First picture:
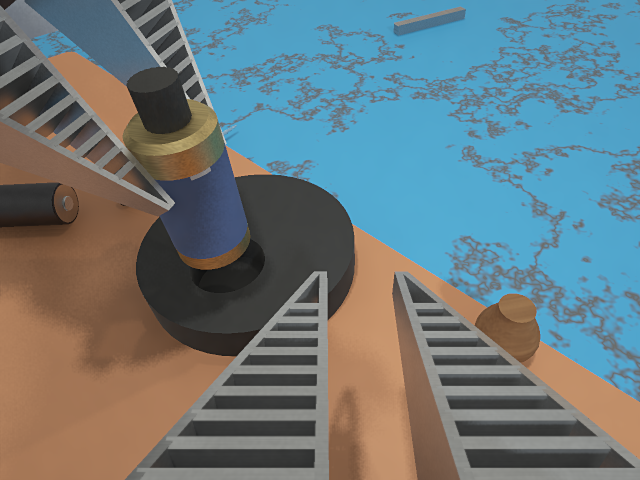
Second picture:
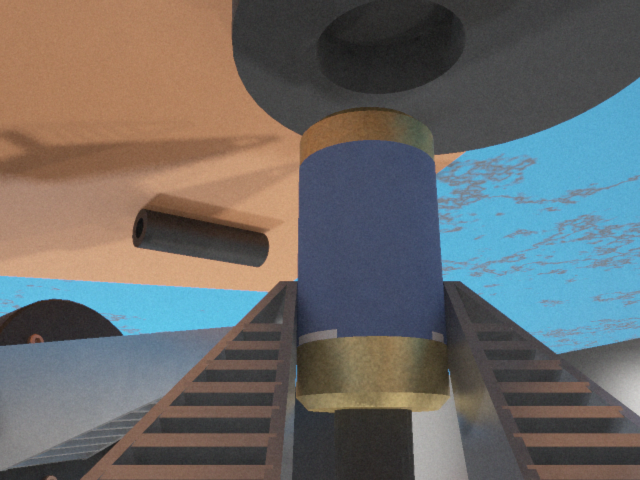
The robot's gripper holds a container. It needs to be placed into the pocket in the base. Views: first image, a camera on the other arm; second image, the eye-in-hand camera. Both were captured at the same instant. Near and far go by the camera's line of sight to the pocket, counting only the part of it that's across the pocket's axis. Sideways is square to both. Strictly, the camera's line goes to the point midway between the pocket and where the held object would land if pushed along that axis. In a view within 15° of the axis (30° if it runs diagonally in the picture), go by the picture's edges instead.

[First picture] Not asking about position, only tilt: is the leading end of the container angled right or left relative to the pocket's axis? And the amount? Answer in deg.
1° right
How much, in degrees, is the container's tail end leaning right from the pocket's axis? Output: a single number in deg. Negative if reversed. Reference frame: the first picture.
-1
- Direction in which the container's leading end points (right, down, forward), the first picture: [0.06, 0.66, 0.75]
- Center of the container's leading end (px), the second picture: (365, 136)
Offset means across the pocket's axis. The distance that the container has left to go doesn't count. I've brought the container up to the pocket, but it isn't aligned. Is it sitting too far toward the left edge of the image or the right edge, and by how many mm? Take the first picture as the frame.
The left edge, 2.0 mm
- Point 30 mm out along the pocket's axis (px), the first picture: (208, 206)
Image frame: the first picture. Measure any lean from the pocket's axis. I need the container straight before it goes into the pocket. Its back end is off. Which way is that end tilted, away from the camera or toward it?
Toward the camera.
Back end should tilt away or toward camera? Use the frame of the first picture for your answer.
away
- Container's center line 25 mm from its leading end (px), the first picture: (196, 193)
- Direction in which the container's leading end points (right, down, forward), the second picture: [0.00, -0.95, 0.32]
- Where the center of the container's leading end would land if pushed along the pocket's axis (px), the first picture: (226, 275)
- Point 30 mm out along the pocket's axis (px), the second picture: (403, 186)
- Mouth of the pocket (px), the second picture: (389, 51)
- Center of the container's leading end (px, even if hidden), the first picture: (215, 244)
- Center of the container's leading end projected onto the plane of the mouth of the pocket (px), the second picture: (359, 61)
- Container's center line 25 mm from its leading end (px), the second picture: (368, 257)
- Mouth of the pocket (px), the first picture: (227, 263)
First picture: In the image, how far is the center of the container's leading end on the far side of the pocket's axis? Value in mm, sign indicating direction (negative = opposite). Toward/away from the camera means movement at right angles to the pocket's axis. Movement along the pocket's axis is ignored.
-6.3
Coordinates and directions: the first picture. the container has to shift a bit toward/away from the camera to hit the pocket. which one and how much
away, 6.3 mm
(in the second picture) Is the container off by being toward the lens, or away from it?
Away from the lens, 2.1 mm.
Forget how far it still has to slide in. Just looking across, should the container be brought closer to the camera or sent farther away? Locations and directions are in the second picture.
closer
